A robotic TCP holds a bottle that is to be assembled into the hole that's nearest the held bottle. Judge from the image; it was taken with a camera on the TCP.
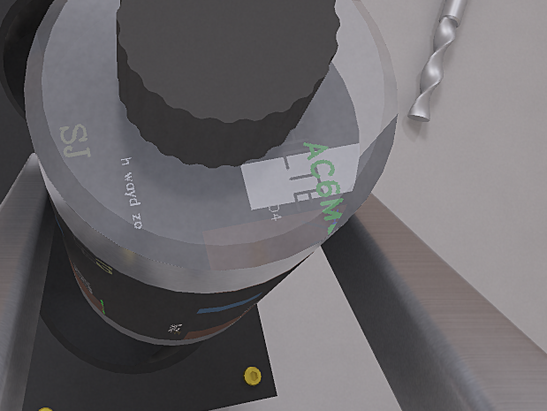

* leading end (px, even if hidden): (168, 246)
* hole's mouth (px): (131, 267)
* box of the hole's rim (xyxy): [37, 176, 219, 364]
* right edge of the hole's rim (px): (219, 271)
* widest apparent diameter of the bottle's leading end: 176 px
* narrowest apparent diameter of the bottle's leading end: 170 px
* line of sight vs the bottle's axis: 13°
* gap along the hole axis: 29.3 mm
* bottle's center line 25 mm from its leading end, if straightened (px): (216, 216)
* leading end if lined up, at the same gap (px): (172, 241)
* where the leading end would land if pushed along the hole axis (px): (128, 271)

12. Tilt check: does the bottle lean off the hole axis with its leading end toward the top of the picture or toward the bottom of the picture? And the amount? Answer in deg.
1° down

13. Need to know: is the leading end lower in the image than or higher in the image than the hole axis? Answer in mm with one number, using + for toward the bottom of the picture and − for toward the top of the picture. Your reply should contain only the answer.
1.0

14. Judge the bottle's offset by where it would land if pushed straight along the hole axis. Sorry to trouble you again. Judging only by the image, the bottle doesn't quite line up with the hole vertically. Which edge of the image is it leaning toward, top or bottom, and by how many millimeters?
Bottom, 1.0 mm
